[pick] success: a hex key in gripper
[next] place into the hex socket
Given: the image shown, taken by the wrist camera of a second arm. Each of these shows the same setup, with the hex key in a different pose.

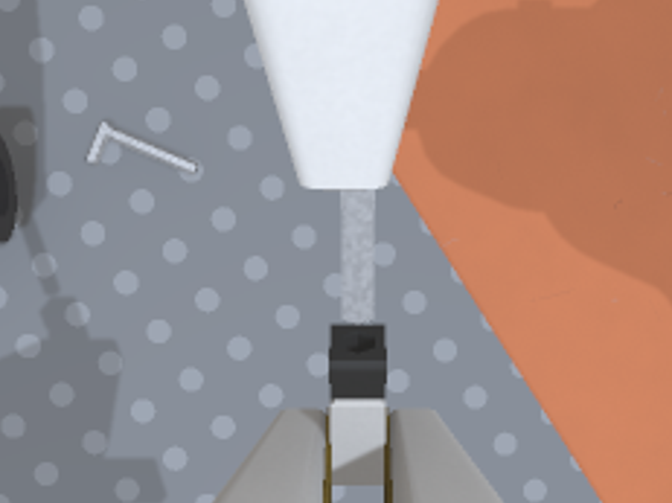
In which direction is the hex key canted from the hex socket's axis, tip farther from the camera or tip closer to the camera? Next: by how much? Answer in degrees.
0°
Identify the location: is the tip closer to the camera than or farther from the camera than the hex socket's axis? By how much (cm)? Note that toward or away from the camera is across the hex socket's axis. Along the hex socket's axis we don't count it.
0.00 cm
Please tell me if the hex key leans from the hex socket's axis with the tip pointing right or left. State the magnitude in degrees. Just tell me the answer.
0°

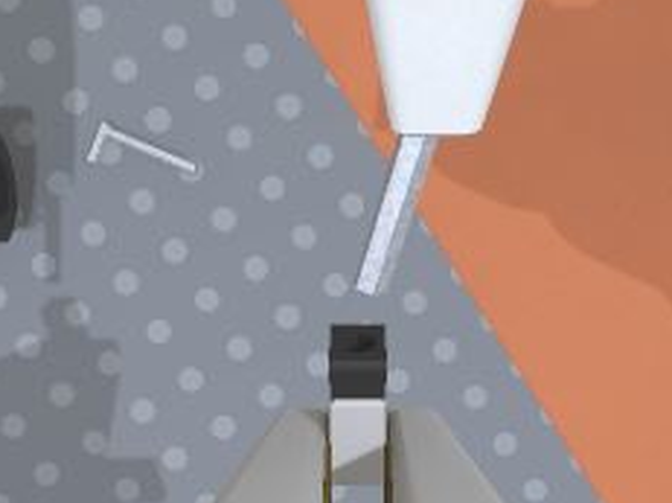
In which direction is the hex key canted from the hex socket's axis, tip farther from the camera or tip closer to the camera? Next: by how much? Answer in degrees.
Closer, 5°
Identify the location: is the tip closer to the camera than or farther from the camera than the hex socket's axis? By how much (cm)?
Closer, 0.01 cm
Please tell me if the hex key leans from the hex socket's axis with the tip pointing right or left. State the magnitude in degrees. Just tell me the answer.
Left, 16°

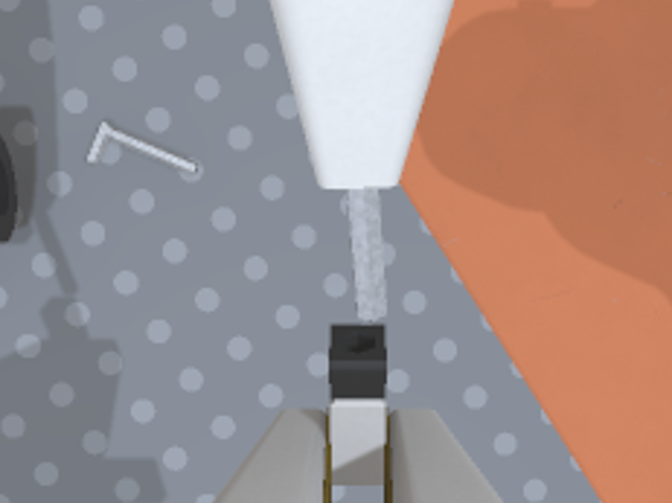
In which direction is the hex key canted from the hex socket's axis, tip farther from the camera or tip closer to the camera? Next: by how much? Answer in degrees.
Closer, 4°
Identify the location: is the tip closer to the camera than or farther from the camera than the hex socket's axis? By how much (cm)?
Farther, 0.61 cm
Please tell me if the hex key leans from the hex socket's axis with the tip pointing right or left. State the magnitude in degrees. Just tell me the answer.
Right, 5°
